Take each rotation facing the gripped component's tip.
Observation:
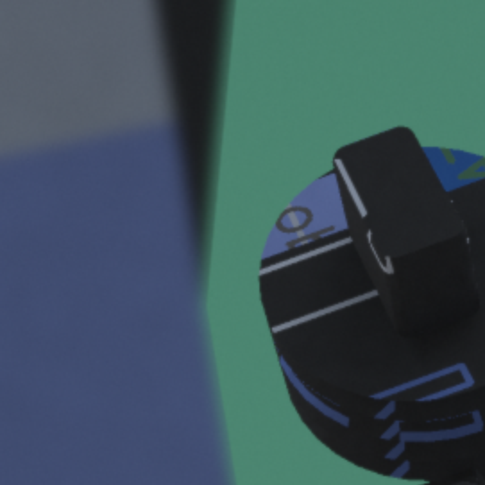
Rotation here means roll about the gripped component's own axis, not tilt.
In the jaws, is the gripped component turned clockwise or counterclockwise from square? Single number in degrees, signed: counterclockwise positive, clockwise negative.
17
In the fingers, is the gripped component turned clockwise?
No
